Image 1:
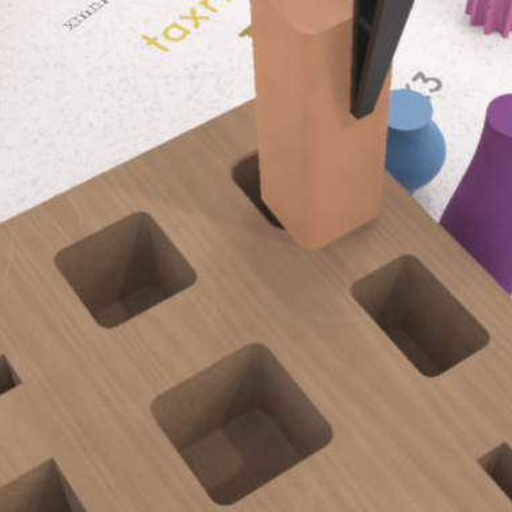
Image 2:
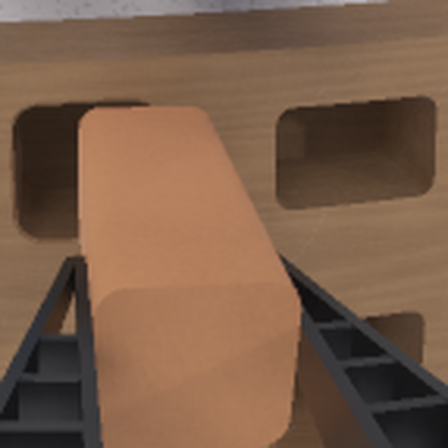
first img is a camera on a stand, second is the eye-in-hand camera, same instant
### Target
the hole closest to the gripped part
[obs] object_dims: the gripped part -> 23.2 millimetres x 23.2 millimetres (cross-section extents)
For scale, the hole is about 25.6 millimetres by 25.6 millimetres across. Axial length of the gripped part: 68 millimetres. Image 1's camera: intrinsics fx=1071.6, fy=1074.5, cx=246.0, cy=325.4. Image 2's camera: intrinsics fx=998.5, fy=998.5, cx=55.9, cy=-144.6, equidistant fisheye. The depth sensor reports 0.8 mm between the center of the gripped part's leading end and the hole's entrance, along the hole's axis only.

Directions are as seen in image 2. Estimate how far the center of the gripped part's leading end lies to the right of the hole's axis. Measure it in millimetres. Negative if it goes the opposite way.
10

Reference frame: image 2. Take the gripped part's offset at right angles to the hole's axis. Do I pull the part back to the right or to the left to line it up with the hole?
left

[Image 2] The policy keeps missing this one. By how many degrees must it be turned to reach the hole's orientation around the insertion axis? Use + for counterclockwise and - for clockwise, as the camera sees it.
2°

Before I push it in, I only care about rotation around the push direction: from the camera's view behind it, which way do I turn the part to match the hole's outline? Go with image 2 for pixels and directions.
Counterclockwise

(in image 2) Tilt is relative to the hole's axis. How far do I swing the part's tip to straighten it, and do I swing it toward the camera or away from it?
3°, away from the camera

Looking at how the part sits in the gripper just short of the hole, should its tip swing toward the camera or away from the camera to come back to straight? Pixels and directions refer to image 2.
Its tip should swing 3° away from the camera.

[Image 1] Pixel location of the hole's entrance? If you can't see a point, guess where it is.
[294, 178]

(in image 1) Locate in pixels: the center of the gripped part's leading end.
[320, 201]

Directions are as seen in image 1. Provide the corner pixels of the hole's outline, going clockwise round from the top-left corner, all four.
[223, 168], [306, 126], [366, 188], [282, 234]

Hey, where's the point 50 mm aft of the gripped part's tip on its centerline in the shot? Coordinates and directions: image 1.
[322, 50]

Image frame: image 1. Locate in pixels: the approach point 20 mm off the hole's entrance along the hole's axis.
[296, 121]

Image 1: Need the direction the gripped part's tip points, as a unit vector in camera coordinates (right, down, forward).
[0.05, 0.52, 0.85]

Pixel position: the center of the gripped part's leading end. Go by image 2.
[144, 169]

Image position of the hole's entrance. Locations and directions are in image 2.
[86, 173]

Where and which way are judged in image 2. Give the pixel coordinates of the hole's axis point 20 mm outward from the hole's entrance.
[90, 211]

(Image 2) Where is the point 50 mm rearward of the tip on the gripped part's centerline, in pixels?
[177, 300]

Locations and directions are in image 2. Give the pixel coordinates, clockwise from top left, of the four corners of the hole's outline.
[10, 106], [157, 100], [160, 235], [17, 242]

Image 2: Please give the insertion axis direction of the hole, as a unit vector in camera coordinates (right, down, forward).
[0.00, 0.01, 1.00]

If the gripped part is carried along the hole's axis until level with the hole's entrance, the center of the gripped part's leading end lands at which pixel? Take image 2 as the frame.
[144, 167]

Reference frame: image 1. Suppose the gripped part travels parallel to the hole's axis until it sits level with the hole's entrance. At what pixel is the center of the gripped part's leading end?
[320, 203]

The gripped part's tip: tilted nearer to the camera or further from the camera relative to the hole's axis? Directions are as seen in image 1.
Further

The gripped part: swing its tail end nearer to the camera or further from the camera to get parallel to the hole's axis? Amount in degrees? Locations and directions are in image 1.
Further, 2 degrees

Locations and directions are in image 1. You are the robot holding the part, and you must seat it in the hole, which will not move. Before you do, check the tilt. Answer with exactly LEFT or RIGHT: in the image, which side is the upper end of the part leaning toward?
LEFT

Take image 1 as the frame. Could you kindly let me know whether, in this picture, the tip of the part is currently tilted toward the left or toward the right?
The tip is tilted toward the right.
